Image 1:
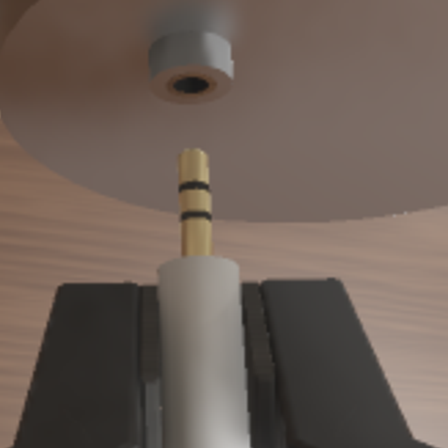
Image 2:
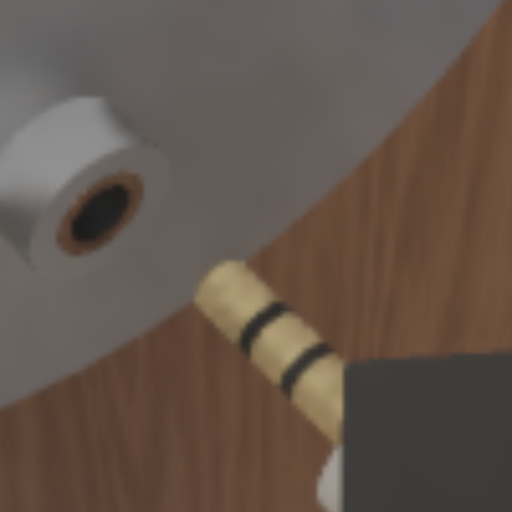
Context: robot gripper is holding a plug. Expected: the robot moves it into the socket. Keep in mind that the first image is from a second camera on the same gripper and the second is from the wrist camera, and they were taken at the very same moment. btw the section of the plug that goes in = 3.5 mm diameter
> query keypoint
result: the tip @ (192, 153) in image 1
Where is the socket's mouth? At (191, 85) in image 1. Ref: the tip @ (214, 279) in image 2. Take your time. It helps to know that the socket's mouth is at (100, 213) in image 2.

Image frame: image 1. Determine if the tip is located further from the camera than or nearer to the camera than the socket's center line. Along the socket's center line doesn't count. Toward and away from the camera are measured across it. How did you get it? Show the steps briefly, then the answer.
Image 1: tip at (192, 153), socket at (191, 85)
Image 2: tip at (214, 279), socket at (100, 213)
Let g be the gap along the axis, d the offset away from image 1's camera, and s the offset to the right in image 1
s ≈ -0.2 mm
In image 1 it looks 7.9 mm out along the axis: 0.88 g + 0.47 d = 7.9
In image 2 it looks 1.9 mm across the axis (right is positive): 0.99 d + 0.11 s = 1.9
Solving: g = 7.9 mm, d = 1.9 mm
Final answer: Further

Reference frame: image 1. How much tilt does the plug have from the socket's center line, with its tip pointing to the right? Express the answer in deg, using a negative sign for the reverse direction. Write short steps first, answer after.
Tip at (192, 153)
30 mm back along its center line: (205, 418)
If it were straight, that would be at (203, 417)
The difference has a component of 1.8 px to the right
At about 9.69 px/mm, that's 1.8 / 9.69 = 0.2 mm
Its back end leans asin(0.2 / 30) = 0° that way
Final answer: 0

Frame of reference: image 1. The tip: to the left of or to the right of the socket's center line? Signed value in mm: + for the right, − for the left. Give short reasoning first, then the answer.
Tip at (192, 153), socket at (191, 85)
Gap along the axis ≈ 7.9 mm
Pushed straight in, it lands at (189, 93)
Its miss has a component of 1.8 px to the left
Scale that way ≈ 8.44 px/mm
Offset = 1.8 / 8.44 = 0.2 mm
Final answer: -0.2

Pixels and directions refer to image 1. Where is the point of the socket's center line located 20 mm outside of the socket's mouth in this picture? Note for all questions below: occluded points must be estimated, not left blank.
(198, 246)

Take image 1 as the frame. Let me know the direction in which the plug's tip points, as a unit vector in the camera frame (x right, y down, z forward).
[-0.02, -0.87, 0.50]

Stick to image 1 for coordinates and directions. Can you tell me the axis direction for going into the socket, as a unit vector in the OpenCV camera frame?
[-0.01, -0.86, 0.51]

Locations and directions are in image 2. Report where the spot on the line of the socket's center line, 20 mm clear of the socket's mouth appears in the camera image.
(328, 446)

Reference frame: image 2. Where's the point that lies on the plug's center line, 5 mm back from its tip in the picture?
(272, 336)

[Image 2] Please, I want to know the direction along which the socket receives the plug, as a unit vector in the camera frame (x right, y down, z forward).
[-0.67, -0.61, 0.42]

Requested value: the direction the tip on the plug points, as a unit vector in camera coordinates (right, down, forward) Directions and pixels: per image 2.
[-0.68, -0.60, 0.43]

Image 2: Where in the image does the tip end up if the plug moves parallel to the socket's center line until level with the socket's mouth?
(128, 192)
